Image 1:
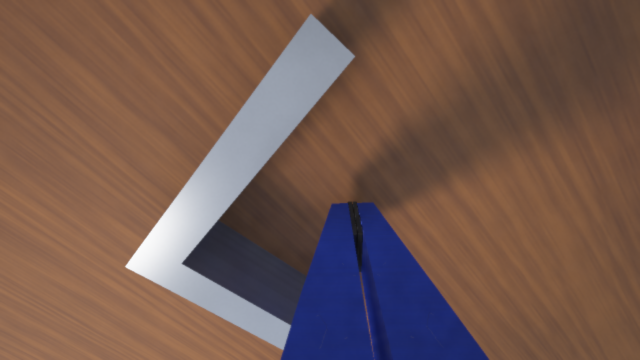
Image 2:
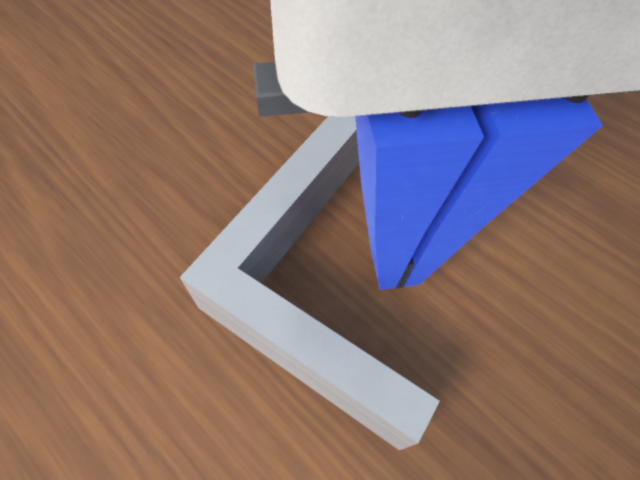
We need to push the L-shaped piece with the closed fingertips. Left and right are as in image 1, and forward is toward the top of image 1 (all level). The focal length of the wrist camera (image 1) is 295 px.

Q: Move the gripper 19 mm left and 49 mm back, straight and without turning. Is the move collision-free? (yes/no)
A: no
